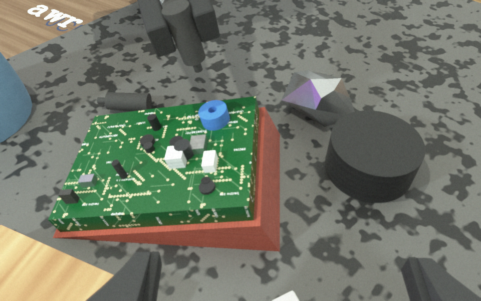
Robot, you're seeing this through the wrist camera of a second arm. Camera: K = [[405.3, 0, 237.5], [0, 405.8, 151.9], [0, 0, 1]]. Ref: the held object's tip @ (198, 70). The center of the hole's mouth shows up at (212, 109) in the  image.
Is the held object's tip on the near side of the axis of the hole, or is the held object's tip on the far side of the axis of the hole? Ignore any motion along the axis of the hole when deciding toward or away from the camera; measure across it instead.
far side
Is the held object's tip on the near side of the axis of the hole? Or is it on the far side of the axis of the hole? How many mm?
far side, 4 mm
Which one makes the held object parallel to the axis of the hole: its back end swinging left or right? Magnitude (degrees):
right, 1.1°
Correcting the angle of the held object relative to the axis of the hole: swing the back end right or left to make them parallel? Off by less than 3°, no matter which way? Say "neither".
neither
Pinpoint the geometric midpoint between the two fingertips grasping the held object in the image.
(185, 34)
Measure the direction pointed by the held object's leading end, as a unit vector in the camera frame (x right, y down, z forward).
[0.24, 0.66, 0.71]
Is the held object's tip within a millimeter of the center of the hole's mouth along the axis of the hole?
no
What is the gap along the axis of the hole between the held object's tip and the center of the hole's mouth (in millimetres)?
19 mm
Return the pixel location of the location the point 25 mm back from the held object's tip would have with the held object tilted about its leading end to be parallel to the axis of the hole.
(179, 14)
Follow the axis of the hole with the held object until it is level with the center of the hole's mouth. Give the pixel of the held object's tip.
(210, 104)
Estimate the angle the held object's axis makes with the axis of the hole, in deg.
1.2°
